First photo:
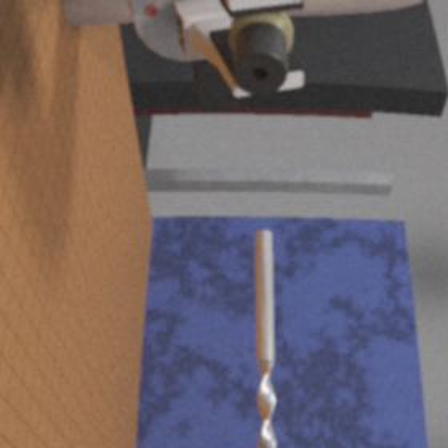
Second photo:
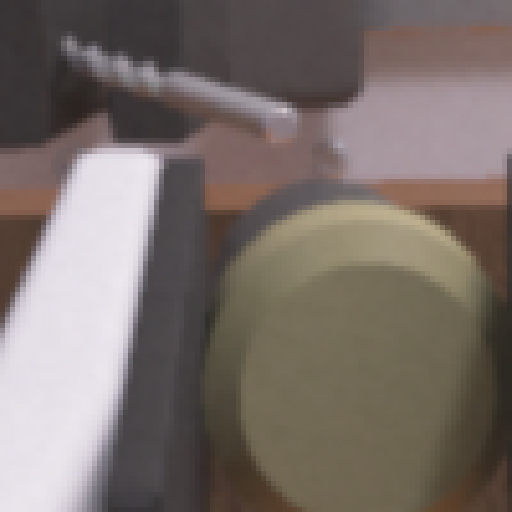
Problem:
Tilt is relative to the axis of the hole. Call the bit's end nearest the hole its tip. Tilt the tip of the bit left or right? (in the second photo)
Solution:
Left
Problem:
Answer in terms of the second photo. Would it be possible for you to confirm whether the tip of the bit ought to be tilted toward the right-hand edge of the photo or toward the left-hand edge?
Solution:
It ought to be tilted toward the left-hand edge.
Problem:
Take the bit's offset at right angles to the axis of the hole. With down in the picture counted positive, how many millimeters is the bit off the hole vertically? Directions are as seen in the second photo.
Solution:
-1.7 mm
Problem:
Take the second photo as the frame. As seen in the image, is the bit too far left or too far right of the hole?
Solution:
Too far right
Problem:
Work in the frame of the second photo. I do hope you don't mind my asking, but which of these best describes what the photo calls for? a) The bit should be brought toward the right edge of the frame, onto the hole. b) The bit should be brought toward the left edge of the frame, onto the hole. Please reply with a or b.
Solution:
b
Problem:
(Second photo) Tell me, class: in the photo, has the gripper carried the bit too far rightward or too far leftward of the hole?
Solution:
It has carried it too far rightward.
